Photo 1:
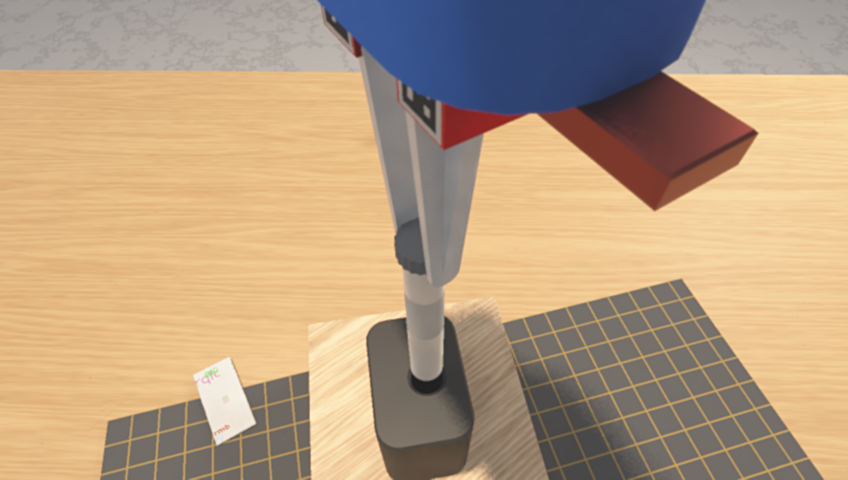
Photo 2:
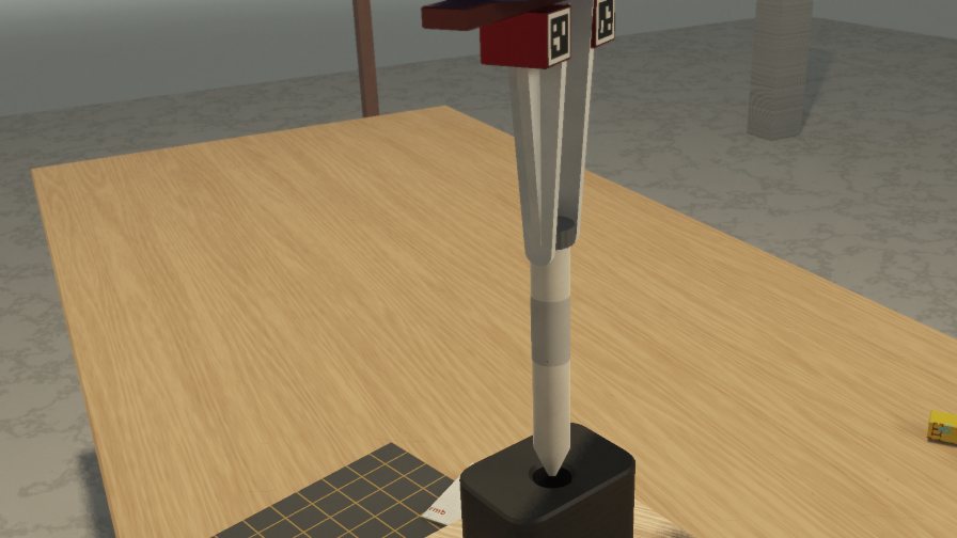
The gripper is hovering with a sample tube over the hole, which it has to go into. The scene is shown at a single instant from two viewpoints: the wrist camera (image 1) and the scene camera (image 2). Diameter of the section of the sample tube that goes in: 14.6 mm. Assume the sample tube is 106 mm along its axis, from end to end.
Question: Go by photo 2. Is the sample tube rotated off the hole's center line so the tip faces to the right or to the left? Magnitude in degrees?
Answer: 0°
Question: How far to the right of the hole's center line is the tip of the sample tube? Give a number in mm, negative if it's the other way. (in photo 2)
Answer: 0
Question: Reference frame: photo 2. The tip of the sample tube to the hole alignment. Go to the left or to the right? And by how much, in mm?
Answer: 0 mm
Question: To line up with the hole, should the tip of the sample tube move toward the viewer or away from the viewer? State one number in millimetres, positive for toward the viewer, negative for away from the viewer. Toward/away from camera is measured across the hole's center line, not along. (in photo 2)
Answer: 0
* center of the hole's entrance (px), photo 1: (426, 376)
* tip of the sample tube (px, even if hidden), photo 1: (426, 376)
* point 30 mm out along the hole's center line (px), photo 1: (426, 349)
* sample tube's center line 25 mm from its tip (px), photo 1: (426, 353)
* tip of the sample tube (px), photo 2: (552, 473)
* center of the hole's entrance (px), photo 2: (552, 473)
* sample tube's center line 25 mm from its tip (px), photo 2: (551, 419)
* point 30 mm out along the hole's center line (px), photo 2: (551, 409)
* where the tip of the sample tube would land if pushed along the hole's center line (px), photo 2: (552, 473)
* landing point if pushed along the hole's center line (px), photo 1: (426, 376)
